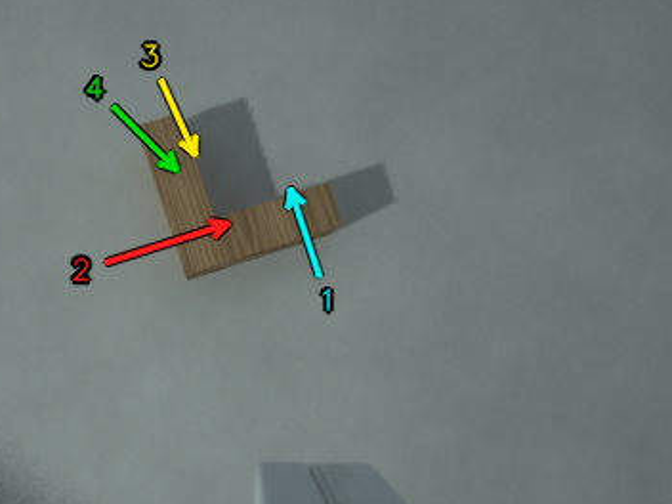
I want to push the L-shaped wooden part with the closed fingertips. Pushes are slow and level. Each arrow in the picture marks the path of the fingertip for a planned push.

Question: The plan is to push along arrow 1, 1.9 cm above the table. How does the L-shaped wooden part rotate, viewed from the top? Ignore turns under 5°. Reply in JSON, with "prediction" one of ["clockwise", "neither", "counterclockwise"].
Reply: {"prediction": "counterclockwise"}
